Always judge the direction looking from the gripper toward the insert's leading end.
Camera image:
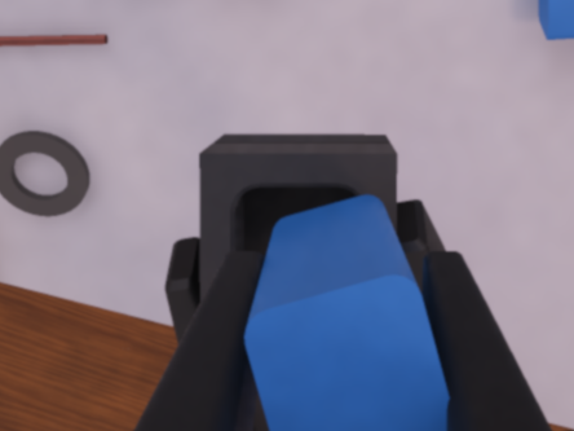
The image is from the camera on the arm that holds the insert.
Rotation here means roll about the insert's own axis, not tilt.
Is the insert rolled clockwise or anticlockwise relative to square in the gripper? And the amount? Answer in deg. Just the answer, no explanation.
15 deg anticlockwise
